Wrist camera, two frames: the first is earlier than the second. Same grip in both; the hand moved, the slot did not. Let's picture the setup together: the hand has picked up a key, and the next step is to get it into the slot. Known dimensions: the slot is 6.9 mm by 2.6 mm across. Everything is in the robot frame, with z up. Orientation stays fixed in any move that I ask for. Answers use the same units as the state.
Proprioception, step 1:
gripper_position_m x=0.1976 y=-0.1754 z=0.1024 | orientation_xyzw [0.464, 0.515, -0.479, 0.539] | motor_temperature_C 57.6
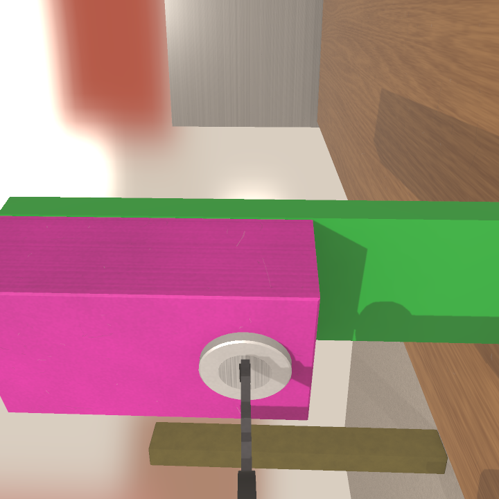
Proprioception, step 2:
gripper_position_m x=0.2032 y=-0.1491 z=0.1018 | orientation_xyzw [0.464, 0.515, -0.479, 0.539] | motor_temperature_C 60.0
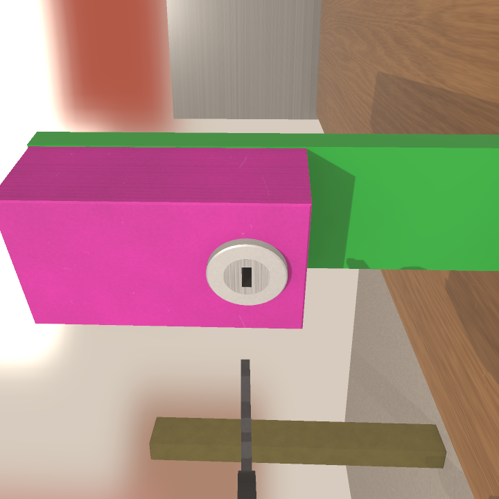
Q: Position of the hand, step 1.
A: x=0.1976 y=-0.1754 z=0.1024
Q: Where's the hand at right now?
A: x=0.2032 y=-0.1491 z=0.1018
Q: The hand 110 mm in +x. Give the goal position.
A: x=0.3132 y=-0.1491 z=0.1018
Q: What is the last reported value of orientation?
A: [0.464, 0.515, -0.479, 0.539]
